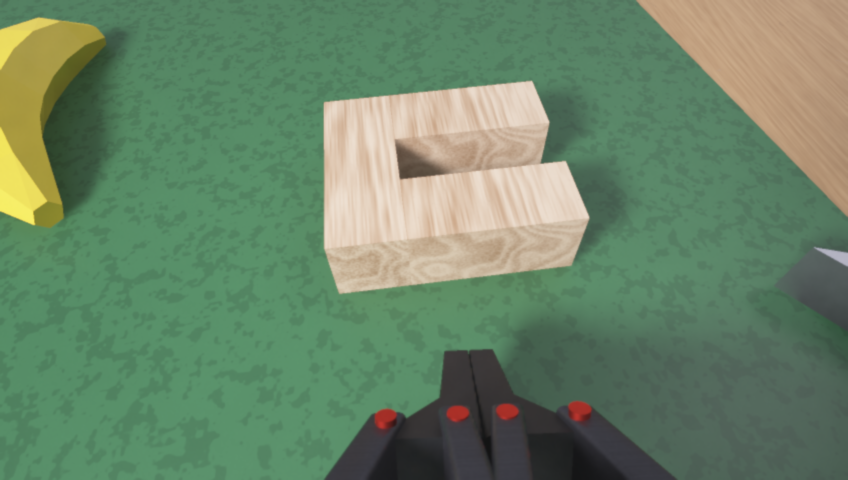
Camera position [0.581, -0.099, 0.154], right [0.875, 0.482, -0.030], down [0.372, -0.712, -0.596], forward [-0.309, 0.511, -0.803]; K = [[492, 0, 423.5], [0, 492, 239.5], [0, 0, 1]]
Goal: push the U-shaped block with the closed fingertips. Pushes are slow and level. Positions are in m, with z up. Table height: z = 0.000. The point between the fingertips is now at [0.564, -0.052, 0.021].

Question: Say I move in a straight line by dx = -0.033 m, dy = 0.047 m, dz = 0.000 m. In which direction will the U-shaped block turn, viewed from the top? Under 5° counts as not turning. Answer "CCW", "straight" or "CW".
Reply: straight

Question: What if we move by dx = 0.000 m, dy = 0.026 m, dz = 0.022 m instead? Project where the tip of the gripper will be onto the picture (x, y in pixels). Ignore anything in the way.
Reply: [515, 266]

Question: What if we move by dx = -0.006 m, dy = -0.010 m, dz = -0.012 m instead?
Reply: [431, 418]

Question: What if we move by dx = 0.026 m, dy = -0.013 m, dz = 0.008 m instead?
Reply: [547, 466]
